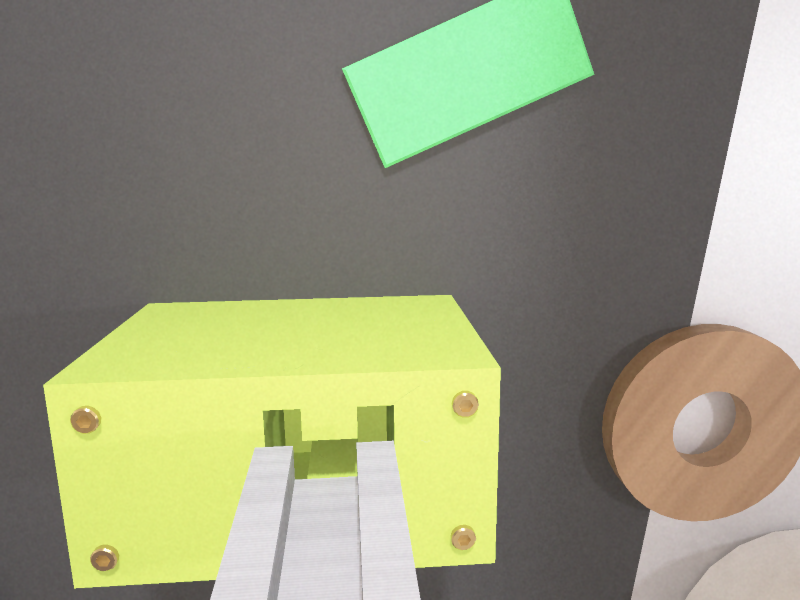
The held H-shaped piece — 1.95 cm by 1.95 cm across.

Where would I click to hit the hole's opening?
[331, 467]

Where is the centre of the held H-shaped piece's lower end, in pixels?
[327, 505]

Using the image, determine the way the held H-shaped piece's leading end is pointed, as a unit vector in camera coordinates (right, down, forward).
[-0.09, -0.23, 0.97]

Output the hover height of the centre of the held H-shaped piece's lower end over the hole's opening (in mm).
7.4 mm

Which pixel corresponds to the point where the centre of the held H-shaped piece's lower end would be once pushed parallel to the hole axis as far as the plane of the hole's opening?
[329, 479]

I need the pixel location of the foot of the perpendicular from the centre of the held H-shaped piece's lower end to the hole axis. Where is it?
[329, 492]

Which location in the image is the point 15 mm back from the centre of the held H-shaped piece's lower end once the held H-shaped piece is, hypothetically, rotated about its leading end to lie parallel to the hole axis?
[322, 574]

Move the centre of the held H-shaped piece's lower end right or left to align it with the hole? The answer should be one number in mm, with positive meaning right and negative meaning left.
+0.2

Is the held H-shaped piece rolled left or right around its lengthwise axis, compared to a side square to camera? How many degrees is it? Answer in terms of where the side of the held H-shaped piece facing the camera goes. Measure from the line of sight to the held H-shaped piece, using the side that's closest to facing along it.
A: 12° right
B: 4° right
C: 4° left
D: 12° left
C

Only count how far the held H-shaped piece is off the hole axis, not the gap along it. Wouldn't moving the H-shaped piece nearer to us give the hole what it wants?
Yes
